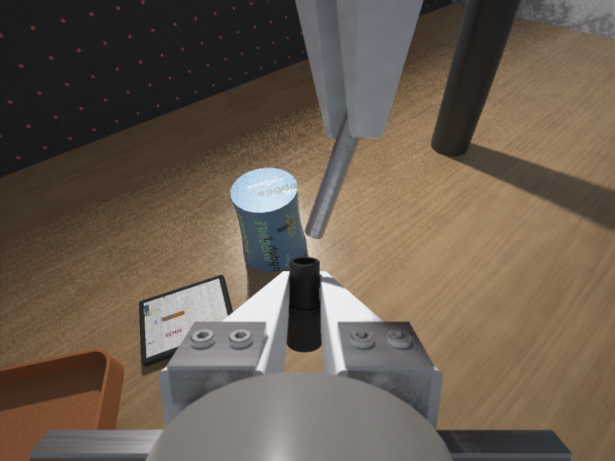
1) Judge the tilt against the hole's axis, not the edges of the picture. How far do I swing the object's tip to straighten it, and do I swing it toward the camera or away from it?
17°, toward the camera
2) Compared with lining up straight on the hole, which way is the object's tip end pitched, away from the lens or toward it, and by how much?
Away from the lens, 17°
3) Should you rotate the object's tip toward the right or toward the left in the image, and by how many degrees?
Toward the right, 17°
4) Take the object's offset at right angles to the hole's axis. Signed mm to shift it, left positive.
4 mm
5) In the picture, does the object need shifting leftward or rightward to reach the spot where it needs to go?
It needs shifting leftward.
